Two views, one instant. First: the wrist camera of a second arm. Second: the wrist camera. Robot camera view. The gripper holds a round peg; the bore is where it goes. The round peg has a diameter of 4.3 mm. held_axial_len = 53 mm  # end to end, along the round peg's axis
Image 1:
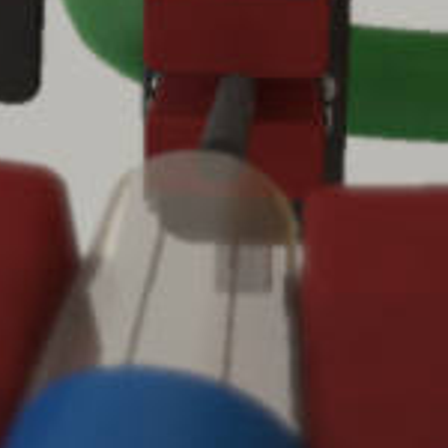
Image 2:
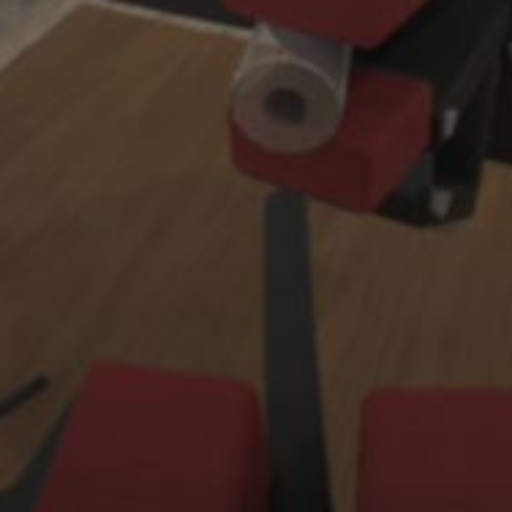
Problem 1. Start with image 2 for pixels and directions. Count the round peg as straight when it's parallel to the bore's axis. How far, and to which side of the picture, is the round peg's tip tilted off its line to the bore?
8° to the left
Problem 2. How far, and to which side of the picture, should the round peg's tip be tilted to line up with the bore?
8° to the right
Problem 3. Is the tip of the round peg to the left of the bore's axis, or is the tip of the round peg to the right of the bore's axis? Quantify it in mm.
2 mm right
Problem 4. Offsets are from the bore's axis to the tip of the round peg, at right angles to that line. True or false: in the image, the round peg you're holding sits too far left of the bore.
False
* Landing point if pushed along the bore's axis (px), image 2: (305, 112)
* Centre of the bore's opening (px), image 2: (285, 107)
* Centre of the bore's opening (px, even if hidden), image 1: (200, 231)
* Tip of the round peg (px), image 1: (221, 161)
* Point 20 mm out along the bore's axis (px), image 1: (218, 129)
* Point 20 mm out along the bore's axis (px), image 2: (258, 213)
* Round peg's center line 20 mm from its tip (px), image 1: (232, 112)
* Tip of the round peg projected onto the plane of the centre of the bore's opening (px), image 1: (206, 258)
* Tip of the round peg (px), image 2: (285, 205)
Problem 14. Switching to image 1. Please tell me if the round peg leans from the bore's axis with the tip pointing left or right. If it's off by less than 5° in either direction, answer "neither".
neither
